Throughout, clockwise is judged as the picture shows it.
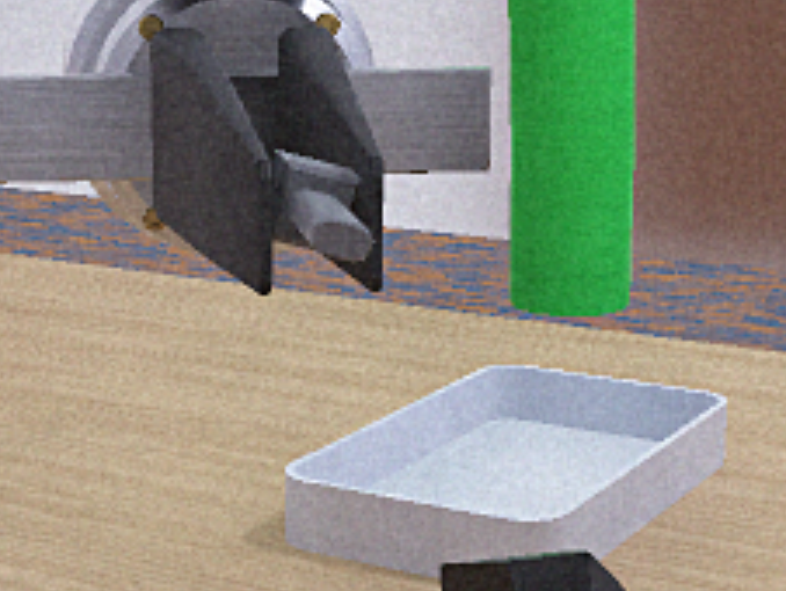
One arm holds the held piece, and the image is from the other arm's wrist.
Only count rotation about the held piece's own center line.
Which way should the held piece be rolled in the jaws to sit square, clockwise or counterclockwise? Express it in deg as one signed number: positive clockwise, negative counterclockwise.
-16

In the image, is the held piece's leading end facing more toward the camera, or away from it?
Toward

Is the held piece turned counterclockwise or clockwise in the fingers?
Clockwise
